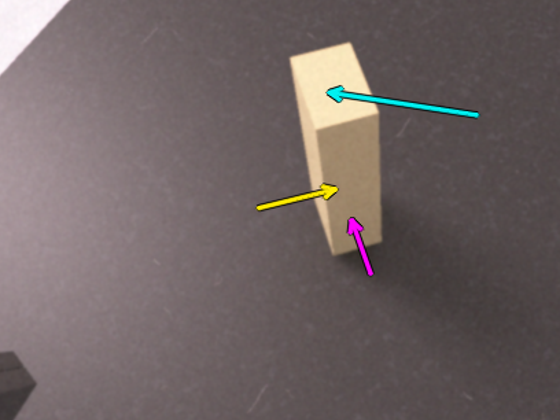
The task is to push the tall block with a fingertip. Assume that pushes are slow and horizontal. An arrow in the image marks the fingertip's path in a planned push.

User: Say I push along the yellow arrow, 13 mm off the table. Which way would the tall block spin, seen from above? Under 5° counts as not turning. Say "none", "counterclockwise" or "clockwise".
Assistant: clockwise

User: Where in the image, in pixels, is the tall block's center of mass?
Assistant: [340, 159]

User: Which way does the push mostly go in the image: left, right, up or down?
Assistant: right

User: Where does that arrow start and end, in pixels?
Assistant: From [258, 208] to [334, 189]
